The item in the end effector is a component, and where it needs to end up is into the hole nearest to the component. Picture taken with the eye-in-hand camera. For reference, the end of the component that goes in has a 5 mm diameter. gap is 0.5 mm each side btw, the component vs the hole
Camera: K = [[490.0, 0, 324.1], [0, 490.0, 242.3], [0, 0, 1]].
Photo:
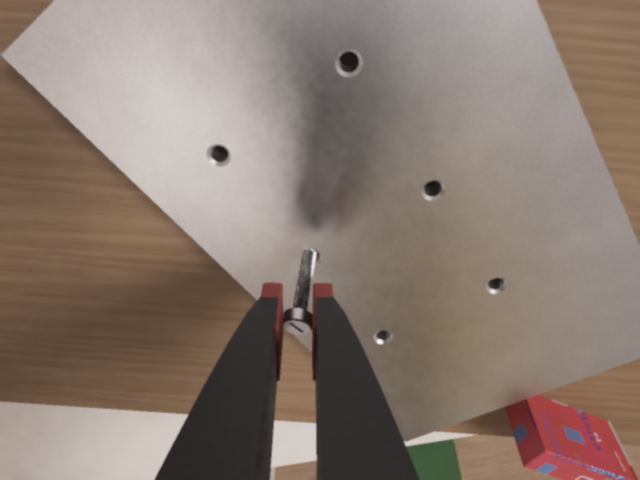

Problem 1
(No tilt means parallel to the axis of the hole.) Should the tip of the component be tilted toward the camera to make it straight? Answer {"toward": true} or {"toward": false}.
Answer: {"toward": false}

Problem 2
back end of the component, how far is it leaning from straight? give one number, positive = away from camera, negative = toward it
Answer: +16°

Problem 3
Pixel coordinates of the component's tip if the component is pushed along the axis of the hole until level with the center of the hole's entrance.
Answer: (311, 237)

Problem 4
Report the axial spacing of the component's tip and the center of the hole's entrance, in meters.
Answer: 0.0089 m

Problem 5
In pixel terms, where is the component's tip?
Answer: (309, 252)

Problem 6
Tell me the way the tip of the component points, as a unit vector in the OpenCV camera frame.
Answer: [0.12, -0.77, 0.62]

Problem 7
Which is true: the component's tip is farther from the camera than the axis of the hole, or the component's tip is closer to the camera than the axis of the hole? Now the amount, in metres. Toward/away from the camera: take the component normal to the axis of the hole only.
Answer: closer, 0.0091 m

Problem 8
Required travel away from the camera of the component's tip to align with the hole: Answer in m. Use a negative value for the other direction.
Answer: 0.0091

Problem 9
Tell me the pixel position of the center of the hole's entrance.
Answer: (311, 258)

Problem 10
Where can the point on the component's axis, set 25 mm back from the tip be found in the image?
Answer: (298, 315)

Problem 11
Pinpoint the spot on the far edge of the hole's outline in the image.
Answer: (311, 264)
